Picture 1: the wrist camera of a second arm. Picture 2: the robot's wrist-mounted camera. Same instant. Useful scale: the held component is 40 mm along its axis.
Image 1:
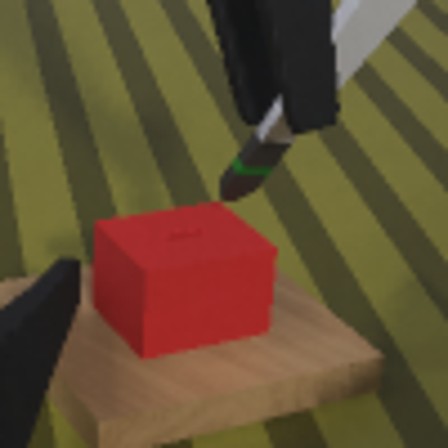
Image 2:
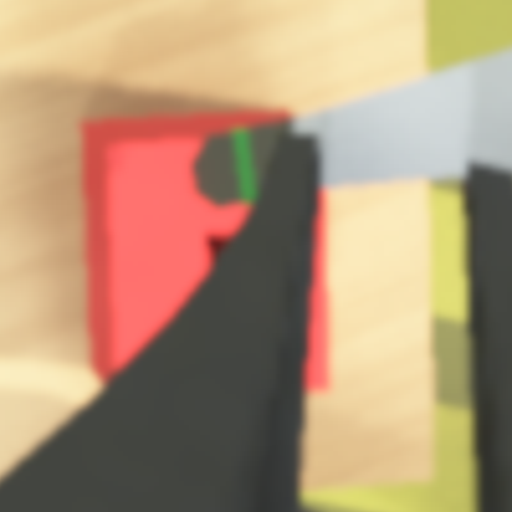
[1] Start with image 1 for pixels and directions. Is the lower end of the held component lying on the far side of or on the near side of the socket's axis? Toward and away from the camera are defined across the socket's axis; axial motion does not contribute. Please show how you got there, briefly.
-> Image 1: tip at (227, 199), socket at (185, 234)
Image 2: tip at (195, 177), socket at (221, 269)
Let g be the gap along the axis, d the offset away from image 1's camera, and s the offset to the right in image 1
s ≈ 5.3 mm
In image 1 it looks 5.1 mm out along the axis: 0.9 g + 0.43 d - 0.01 s = 5.1
In image 2 it looks -5.8 mm out along the axis: 0.28 g - 0.92 d - 0.26 s = -5.8
Solving: g = 3.0 mm, d = 5.7 mm
Final answer: far side
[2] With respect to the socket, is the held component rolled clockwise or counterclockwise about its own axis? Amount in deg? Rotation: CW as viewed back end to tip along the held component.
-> 0 deg
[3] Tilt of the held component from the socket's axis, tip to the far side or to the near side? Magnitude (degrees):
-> far side, 18 deg
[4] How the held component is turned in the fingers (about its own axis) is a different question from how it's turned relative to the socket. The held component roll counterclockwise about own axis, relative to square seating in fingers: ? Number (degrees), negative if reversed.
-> 10
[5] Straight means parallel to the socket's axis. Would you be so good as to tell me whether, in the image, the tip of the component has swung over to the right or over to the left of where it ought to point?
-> It has swung 25° over to the left.
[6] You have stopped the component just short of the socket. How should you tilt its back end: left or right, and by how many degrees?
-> Left, 25°
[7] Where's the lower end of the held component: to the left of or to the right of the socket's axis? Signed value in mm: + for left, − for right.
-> -5.3
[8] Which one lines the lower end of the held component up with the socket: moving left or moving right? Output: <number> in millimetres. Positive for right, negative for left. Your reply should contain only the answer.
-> -5.3
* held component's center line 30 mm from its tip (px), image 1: (346, 43)
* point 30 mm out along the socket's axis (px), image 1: (200, 16)
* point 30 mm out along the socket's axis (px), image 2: (319, 360)
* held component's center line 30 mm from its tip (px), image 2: (486, 118)
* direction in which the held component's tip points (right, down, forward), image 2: [-0.66, 0.13, 0.74]
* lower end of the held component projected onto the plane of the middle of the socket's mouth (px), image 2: (187, 170)
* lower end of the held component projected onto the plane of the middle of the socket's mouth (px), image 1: (225, 219)
